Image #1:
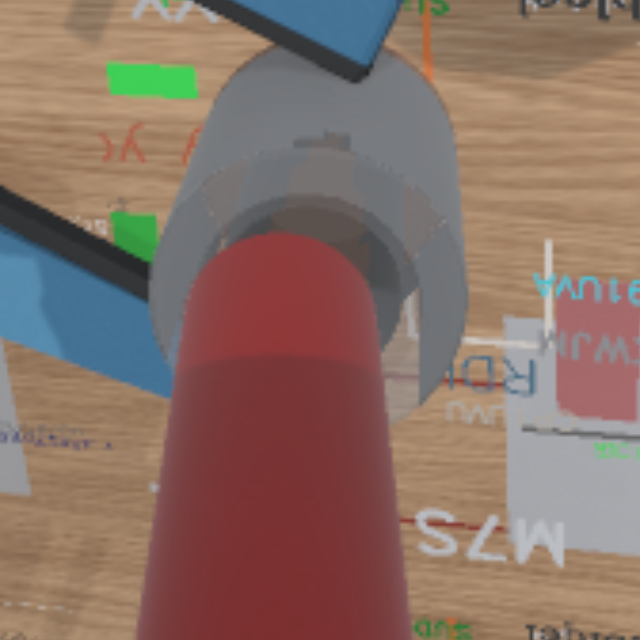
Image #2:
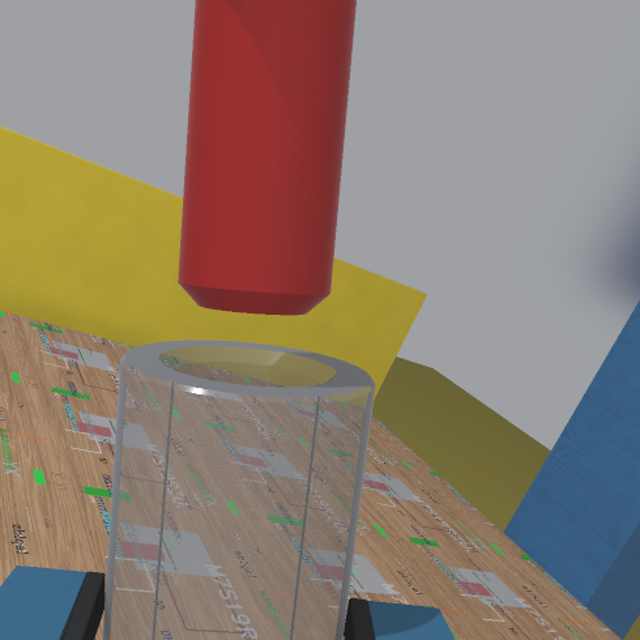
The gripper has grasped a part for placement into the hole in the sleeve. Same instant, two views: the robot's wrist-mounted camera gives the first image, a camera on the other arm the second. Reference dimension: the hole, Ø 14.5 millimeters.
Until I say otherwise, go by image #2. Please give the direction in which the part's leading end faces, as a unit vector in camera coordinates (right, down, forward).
[-0.07, 0.99, 0.12]
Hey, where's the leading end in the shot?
(252,309)
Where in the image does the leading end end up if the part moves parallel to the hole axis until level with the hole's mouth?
(246,368)
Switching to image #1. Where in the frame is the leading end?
(280,315)
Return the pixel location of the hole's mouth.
(307,302)
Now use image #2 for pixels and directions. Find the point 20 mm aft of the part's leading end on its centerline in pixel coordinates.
(269,86)
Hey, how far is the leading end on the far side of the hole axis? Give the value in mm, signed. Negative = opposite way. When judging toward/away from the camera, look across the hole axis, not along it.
-2
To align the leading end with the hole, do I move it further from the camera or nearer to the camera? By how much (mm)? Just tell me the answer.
further, 2 mm
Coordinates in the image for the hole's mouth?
(248,364)
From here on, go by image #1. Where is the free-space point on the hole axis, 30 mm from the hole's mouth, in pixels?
(284,458)
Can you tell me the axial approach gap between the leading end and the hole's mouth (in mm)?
6 mm
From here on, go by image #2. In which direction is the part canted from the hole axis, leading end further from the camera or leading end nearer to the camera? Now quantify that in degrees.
nearer, 3°
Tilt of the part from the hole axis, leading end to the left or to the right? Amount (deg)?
right, 1°
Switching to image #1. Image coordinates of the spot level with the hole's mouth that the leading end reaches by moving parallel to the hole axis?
(284,291)
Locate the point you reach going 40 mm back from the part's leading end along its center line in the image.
(275,557)
